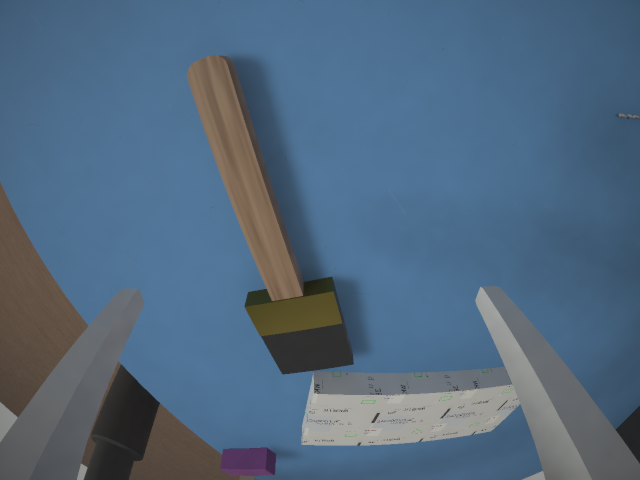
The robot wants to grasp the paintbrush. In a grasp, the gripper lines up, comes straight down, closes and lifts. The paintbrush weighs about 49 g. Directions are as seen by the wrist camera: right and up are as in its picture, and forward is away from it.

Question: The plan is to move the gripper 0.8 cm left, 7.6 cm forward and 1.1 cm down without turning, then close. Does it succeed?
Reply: No.

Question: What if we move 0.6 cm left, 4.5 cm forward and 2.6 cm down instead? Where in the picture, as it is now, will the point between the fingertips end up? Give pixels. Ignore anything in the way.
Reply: (298, 338)

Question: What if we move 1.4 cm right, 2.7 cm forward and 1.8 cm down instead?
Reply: (349, 333)

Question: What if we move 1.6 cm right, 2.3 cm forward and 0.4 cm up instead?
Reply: (354, 277)

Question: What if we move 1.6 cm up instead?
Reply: (307, 241)

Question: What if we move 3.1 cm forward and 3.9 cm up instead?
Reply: (311, 181)

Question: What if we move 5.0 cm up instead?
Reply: (308, 124)

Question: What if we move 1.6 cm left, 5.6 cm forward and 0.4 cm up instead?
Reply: (277, 269)
